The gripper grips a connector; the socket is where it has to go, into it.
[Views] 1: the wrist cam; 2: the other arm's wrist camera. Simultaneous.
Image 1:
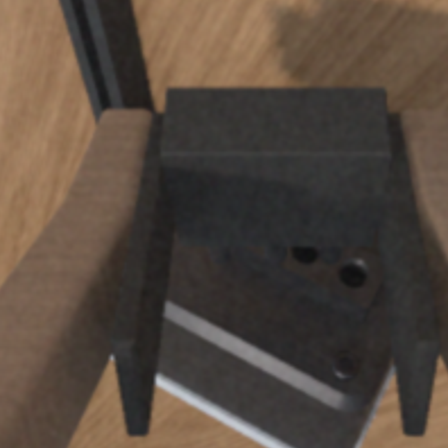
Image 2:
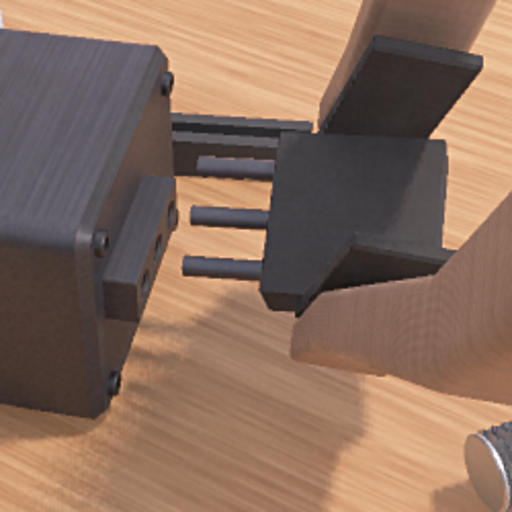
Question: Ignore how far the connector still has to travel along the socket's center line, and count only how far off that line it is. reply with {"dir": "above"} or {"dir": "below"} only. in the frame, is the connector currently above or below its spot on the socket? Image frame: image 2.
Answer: {"dir": "above"}
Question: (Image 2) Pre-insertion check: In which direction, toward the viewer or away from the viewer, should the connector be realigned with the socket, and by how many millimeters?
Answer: Away from the viewer, 1.6 mm
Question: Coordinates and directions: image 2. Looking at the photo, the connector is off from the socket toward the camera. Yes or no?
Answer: Yes
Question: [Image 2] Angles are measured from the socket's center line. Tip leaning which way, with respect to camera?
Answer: Away from the camera.
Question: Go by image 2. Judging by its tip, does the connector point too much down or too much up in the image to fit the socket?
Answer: down
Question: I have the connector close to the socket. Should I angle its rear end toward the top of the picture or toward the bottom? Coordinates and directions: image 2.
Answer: Bottom
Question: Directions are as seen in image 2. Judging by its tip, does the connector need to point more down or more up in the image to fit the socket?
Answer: up
